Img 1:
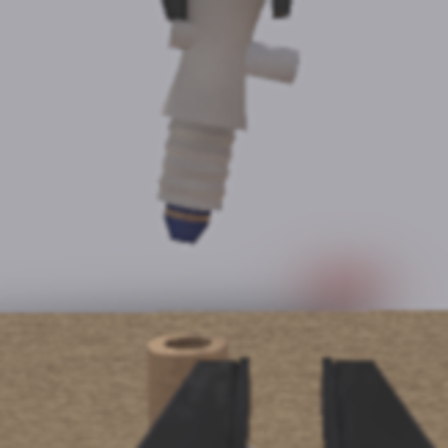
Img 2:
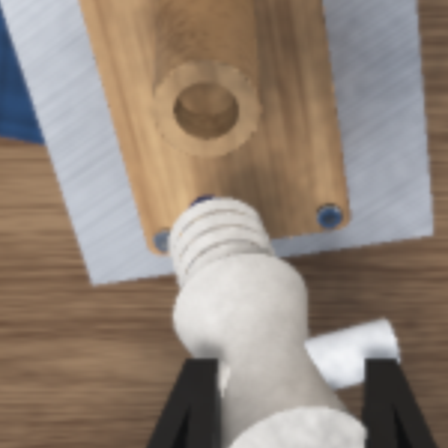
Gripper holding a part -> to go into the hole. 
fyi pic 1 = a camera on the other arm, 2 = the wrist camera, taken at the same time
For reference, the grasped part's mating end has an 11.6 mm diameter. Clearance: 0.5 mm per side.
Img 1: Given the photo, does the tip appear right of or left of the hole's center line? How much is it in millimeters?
left, 0.7 mm
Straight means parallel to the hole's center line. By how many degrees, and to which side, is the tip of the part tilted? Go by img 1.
11° to the left
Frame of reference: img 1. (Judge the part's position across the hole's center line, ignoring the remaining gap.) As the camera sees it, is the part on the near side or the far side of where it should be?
the near side
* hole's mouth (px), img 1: (187, 343)
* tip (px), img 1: (182, 241)
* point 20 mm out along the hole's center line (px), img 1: (186, 265)
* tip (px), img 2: (206, 210)
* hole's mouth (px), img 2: (206, 111)
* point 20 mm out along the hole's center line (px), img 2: (206, 167)
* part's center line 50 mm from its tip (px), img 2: (270, 393)
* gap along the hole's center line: 27.0 mm
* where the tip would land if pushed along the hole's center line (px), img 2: (206, 131)
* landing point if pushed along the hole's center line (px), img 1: (185, 347)
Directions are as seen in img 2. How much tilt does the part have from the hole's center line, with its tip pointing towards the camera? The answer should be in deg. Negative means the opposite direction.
-1
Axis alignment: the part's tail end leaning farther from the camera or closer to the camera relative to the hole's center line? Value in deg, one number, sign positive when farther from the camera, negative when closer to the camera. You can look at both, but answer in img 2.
-1
